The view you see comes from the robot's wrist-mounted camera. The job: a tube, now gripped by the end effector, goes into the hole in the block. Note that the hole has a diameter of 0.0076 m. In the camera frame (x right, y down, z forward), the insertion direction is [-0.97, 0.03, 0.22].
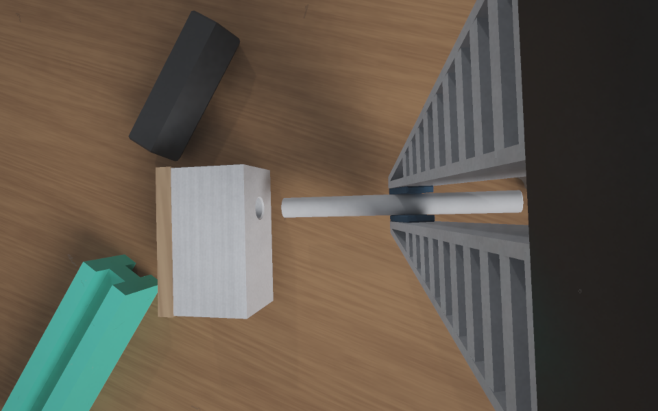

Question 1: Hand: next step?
It's lined up and straight, so guide it straight in.

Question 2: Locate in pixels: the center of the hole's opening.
[259, 208]

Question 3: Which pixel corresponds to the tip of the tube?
[284, 207]

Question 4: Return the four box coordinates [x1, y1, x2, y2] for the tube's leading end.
[281, 198, 287, 217]

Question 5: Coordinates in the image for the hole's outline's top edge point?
[259, 198]

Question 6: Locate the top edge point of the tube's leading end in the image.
[284, 198]

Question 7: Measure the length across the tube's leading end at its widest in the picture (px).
19 px

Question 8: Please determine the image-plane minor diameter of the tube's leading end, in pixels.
6 px

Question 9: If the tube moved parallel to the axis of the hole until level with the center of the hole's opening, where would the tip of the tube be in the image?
[259, 208]

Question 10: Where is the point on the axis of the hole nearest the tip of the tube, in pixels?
[284, 207]
